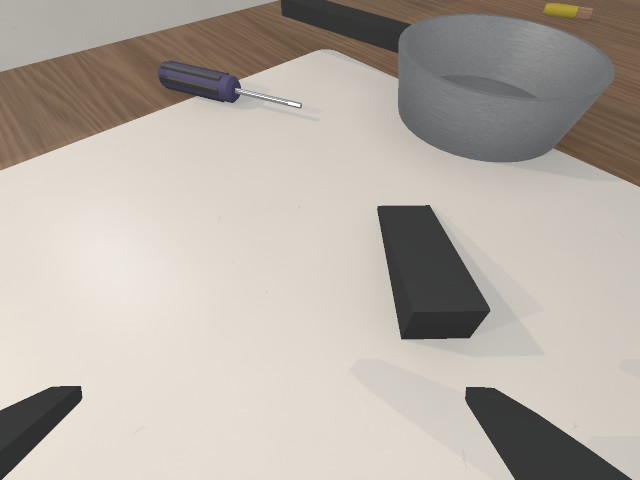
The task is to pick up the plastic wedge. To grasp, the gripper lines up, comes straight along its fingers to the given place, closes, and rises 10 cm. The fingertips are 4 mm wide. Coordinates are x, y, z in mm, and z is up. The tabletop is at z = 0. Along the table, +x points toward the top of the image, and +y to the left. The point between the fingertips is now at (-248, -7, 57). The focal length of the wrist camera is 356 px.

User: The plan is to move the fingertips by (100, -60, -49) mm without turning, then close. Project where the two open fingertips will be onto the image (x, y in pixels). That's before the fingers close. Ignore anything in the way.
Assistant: (322, 226) and (499, 227)

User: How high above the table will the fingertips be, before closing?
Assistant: 8 mm

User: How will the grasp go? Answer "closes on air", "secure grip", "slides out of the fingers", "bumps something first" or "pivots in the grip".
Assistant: secure grip
